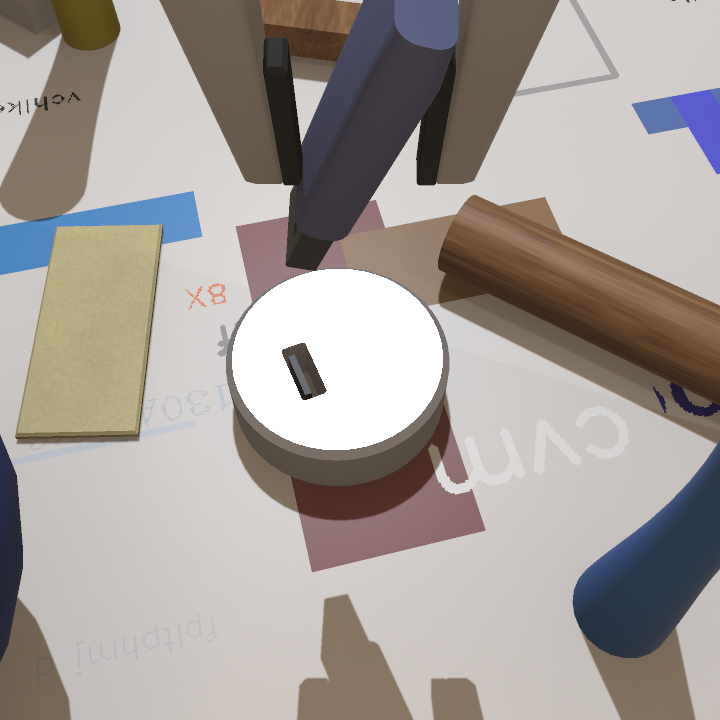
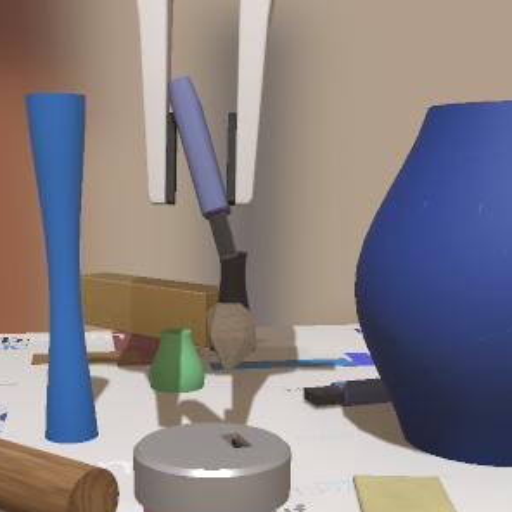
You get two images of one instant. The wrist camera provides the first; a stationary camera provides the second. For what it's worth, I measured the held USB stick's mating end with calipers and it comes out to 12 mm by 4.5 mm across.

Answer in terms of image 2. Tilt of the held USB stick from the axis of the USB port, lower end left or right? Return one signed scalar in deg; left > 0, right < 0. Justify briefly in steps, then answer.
Lower end at (228, 256)
30 mm back along its center line: (199, 152)
If it were straight, that would be at (229, 144)
The difference has a component of 30.2 px left
At about 3.61 px/mm, that's 30.2 / 3.61 = 8.4 mm
Its top leans asin(8.4 / 30) = 16° that way, so its lower end points right
Answer: -16
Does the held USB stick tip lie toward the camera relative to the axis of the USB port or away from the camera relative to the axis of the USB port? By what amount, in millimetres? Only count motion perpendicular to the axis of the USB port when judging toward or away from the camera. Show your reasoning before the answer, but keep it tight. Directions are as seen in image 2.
Image 2: lower end at (228, 256), USB port at (236, 440)
Image 1: lower end at (302, 231), USB port at (303, 370)
Let g be the gap along the axis, d the offset away from image 2's camera, and s the offset to the right in image 2
s ≈ -2.5 mm
In image 2 it looks 52.1 mm out along the axis: 0.95 g + 0.32 d = 52.1
In image 1 it looks 19.9 mm out along the axis: 0.5 g - 0.86 d + 0.05 s = 19.9
Solving: g = 52.4 mm, d = 7.2 mm
Answer: Away, 7.2 mm
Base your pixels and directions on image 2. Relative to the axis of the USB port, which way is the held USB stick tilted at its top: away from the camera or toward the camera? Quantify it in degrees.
Away, 13 degrees
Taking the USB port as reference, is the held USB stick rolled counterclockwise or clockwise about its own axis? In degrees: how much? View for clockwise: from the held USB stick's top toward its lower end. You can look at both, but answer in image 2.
Clockwise, 23 degrees
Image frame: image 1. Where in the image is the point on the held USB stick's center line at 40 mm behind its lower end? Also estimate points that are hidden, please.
(393, 56)
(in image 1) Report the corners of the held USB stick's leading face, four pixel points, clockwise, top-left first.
(289, 192), (319, 197), (316, 272), (285, 267)
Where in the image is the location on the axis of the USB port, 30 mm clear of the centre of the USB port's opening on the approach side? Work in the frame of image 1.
(293, 283)
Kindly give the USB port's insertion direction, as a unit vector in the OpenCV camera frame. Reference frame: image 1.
[0.00, 0.51, 0.86]
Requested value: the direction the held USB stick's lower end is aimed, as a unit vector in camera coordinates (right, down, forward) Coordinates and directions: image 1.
[-0.29, 0.31, 0.90]
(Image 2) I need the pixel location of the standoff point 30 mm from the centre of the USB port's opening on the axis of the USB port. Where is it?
(237, 339)
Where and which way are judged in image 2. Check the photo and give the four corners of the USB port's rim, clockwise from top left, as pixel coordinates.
(220, 435), (237, 433), (252, 446), (234, 448)
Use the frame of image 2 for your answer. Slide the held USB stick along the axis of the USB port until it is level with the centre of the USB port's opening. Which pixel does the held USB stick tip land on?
(227, 433)
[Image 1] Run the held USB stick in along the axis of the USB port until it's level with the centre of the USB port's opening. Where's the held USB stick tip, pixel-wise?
(317, 402)
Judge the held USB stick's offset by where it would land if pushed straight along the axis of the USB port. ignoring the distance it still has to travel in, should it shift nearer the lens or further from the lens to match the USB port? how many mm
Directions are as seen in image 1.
further from the lens, 7.3 mm
